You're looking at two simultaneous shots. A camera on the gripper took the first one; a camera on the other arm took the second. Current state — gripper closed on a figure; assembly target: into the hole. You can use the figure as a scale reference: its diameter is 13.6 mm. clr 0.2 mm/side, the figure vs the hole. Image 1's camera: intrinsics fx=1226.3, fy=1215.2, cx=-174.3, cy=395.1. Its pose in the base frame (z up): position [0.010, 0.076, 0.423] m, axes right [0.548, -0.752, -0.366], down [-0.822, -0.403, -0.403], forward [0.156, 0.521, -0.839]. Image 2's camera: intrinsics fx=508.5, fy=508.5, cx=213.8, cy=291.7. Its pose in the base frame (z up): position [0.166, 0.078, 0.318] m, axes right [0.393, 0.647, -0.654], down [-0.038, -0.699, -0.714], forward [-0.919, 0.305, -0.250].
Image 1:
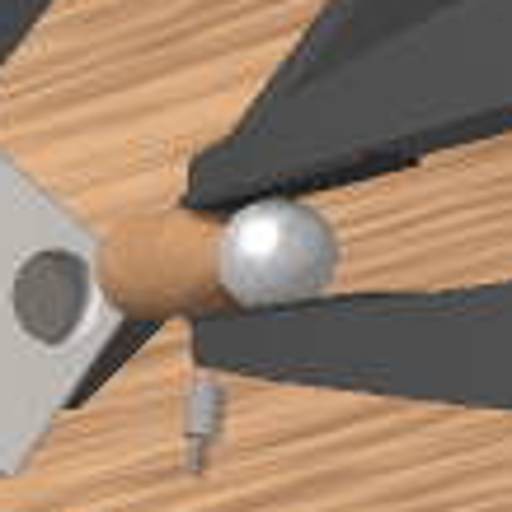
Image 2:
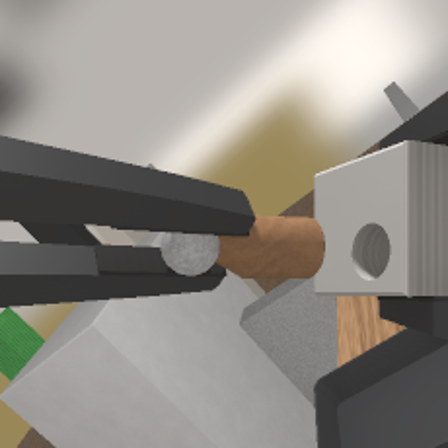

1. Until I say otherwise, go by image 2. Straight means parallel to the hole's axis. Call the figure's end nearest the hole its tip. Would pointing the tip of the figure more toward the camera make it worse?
Yes

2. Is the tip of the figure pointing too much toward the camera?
Yes

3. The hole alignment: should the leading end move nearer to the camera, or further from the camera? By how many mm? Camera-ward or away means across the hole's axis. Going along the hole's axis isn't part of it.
Further, 3.1 mm

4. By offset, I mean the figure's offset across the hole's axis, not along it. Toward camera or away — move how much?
3.1 mm away from the camera.

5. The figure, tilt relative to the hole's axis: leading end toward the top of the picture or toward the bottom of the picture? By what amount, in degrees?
Up, 1°

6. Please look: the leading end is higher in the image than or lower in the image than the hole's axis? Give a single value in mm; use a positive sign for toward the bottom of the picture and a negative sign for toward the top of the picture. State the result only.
-0.3
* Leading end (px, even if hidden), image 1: (141, 267)
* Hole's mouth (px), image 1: (56, 297)
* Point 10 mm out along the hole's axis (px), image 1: (91, 291)
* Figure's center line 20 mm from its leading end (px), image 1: (231, 259)
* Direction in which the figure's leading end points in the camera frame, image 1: [-0.26, -0.06, 0.96]
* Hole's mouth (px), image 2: (370, 251)
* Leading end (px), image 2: (309, 248)
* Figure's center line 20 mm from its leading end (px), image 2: (227, 246)
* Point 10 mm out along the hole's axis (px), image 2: (336, 250)
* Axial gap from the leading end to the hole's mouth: 19.7 mm
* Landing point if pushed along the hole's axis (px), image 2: (379, 250)
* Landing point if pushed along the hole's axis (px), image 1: (69, 280)

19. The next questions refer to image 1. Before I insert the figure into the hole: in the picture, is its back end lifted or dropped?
Dropped

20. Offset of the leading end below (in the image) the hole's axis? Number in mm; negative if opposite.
-2.1
